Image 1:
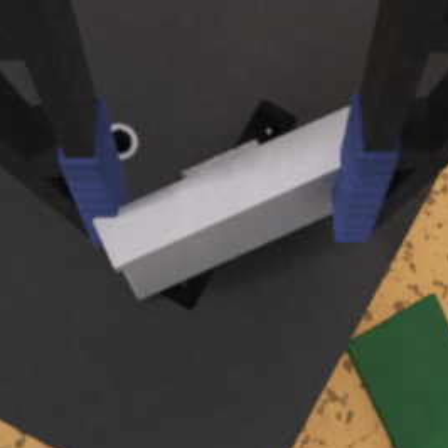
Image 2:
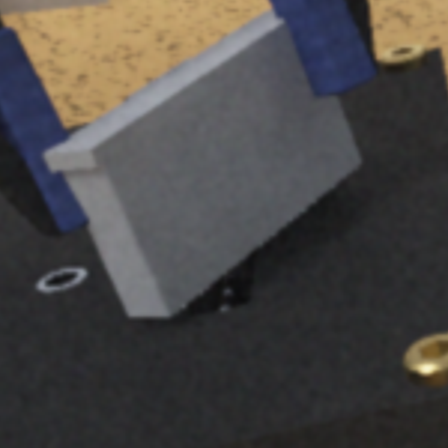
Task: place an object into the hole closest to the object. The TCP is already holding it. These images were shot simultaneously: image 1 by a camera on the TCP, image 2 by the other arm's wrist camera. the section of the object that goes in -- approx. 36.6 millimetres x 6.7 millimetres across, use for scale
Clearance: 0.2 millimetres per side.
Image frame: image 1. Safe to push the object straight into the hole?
Not yet. Tilt the object's back end 6.1° right and 2.6° towards the camera, pivoting on its leading end. Turn it 36.6° counterclockwise, as seen from its back end. Shift the object 2.6 mm left and 5.2 mm away from the camera. Then push it straight in.
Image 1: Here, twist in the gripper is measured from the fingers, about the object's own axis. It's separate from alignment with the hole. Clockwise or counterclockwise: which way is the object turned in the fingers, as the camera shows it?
counterclockwise
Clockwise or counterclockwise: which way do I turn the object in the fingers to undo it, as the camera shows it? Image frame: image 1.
clockwise
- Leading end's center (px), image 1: [234, 235]
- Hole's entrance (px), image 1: [227, 203]
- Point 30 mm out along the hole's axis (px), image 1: [246, 130]
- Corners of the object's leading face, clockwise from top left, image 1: [122, 263], [327, 171], [345, 207], [139, 300]
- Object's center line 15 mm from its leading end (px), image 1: [234, 200]
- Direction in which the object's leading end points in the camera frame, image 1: [-0.01, 0.10, 1.00]
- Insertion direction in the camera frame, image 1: [-0.10, 0.02, 1.00]
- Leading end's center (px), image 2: [253, 237]
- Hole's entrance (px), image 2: [229, 243]
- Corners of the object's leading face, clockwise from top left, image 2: [127, 319], [323, 166], [365, 163], [171, 319]
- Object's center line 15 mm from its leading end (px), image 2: [203, 117]
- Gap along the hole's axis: 1.9 mm
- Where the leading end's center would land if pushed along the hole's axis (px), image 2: [257, 252]
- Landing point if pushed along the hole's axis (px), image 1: [233, 238]
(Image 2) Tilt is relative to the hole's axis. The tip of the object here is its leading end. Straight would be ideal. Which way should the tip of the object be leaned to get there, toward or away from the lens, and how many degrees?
Away from the lens, 2.2°
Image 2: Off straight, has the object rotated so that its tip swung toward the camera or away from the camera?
Toward the camera
